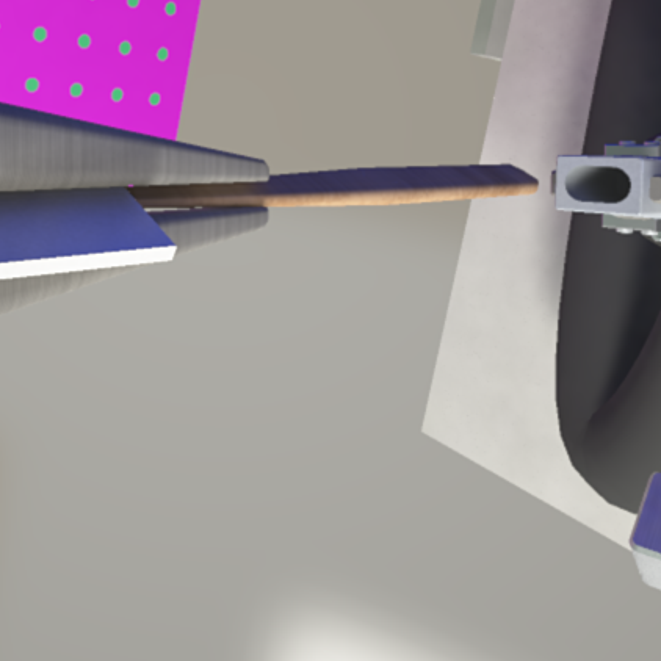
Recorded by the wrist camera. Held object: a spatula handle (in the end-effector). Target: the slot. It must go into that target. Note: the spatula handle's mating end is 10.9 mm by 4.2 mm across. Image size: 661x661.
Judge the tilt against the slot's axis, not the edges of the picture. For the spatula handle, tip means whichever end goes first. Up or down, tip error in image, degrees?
Up 3°
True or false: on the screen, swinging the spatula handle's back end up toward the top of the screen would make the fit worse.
False
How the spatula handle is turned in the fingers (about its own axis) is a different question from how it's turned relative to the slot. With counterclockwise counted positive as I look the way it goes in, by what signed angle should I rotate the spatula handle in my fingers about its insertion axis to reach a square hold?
29°
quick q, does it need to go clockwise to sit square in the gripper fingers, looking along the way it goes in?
no
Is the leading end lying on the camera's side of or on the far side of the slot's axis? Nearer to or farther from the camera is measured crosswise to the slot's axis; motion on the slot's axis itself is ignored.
Far side
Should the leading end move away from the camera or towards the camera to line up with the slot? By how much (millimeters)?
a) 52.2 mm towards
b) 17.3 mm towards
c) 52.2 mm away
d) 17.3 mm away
b
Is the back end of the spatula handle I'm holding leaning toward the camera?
No.
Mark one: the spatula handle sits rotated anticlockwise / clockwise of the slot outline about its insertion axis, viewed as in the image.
clockwise
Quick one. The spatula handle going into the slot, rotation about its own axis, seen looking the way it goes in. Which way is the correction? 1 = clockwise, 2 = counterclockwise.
2
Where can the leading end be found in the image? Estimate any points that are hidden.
[527, 178]
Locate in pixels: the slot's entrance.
[597, 184]
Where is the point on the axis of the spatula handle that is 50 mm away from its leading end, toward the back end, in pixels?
[408, 184]
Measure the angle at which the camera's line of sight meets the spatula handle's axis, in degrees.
29°
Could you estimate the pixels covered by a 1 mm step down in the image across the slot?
4.1
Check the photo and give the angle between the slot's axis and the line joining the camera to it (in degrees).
21°
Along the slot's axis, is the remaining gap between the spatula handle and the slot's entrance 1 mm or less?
Yes
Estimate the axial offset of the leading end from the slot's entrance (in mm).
0.3 mm
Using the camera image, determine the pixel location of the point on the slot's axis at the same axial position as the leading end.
[596, 184]
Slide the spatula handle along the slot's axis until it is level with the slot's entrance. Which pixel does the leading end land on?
[528, 178]
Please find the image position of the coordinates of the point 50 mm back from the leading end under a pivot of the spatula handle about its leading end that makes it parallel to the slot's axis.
[424, 172]
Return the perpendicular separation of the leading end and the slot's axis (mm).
17.3 mm
